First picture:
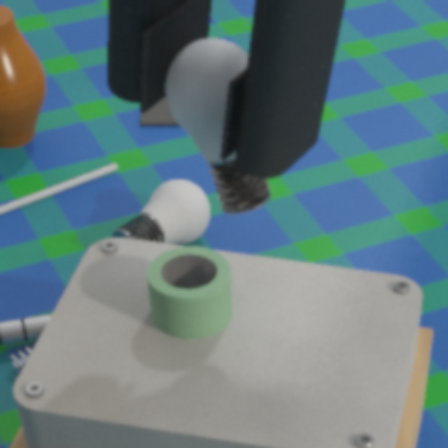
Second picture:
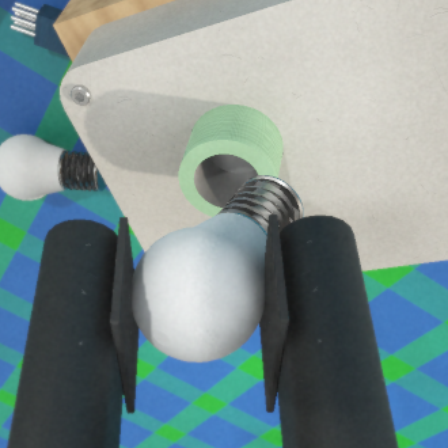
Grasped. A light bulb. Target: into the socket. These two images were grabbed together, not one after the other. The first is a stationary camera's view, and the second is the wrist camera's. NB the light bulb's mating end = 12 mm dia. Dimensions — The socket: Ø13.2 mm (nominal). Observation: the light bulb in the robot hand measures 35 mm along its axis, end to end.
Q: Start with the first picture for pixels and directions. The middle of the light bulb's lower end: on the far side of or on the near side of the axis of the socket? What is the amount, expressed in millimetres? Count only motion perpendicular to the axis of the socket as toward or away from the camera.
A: Far side, 1.4 mm

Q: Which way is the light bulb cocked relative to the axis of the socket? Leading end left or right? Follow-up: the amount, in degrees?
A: Right, 15°

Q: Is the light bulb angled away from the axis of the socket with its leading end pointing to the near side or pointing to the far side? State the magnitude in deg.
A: Near side, 14°

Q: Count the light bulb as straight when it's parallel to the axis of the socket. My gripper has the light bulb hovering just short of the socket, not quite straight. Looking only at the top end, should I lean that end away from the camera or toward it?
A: Toward the camera.
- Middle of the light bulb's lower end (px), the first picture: [247, 203]
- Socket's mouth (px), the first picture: [189, 271]
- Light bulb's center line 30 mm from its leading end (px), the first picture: [206, 65]
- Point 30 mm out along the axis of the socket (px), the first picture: [180, 153]
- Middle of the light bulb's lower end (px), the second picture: [272, 204]
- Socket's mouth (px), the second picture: [226, 182]
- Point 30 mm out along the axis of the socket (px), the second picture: [198, 292]
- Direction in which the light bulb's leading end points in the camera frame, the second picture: [0.53, -0.64, 0.56]
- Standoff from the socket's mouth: 16.5 mm
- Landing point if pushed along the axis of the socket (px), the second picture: [283, 146]
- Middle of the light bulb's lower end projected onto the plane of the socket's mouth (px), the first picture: [248, 265]

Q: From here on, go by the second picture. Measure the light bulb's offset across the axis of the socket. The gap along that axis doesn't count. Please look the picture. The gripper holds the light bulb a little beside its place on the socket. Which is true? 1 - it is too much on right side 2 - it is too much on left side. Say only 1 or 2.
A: 1
